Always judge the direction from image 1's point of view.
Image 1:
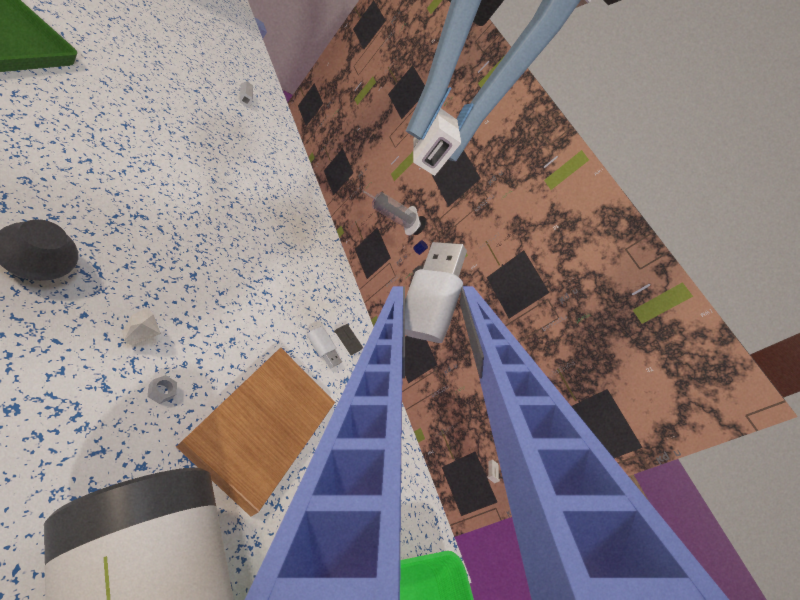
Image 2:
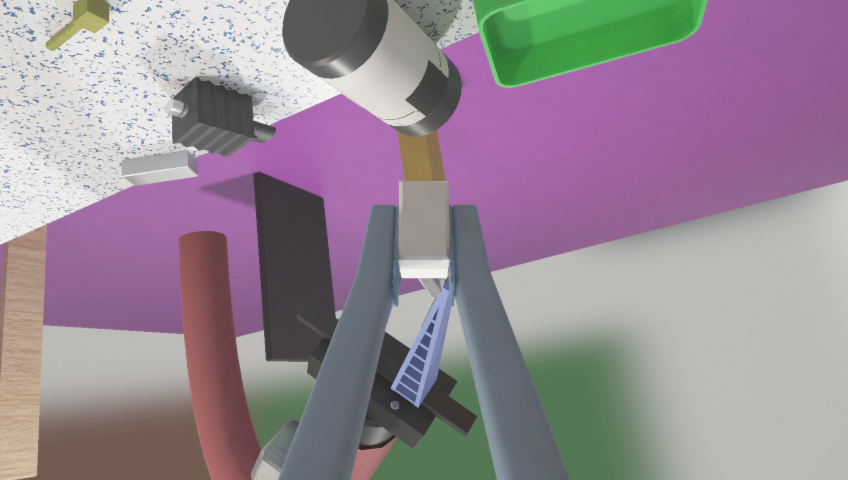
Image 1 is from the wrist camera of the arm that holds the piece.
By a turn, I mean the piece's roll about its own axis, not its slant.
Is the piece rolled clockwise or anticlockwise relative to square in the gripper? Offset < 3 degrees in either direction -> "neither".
anticlockwise

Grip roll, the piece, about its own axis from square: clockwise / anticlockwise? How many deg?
anticlockwise, 28 degrees
